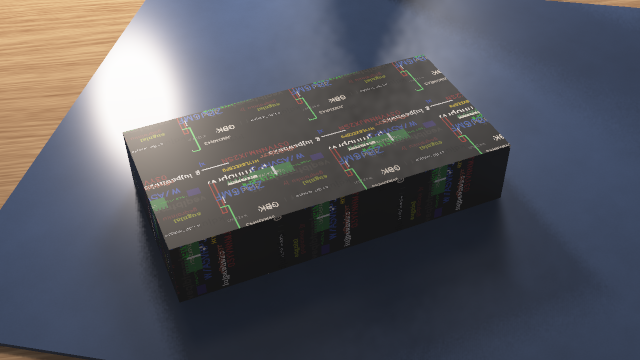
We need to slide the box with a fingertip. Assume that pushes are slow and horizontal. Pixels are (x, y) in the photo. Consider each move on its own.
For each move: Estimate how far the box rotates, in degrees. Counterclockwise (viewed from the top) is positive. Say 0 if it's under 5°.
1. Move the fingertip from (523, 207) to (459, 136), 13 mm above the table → 22
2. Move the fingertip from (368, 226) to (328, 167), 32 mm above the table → 0
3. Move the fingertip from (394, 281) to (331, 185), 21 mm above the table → 0
